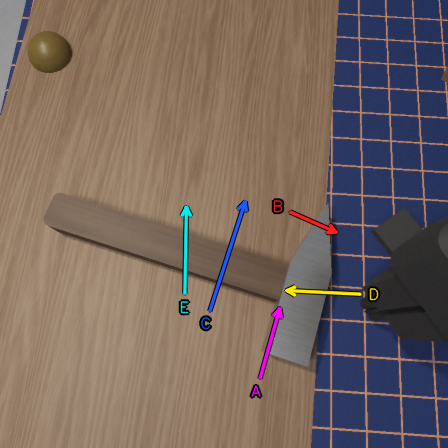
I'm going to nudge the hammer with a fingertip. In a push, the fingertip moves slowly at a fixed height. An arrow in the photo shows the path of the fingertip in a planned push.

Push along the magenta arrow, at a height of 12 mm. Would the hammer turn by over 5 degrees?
No
